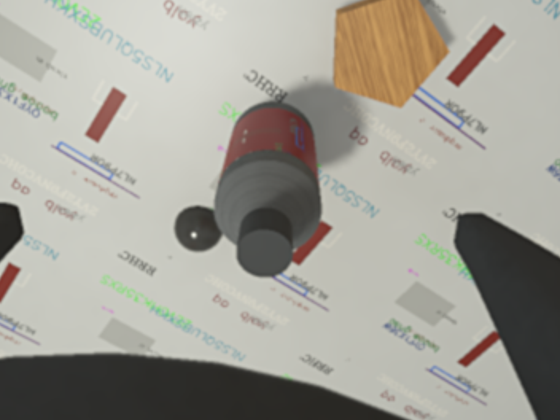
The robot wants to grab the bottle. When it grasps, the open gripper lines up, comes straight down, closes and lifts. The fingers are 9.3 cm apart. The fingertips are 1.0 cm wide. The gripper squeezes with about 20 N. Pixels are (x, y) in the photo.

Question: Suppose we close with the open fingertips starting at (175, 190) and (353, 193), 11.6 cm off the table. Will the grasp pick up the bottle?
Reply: No.
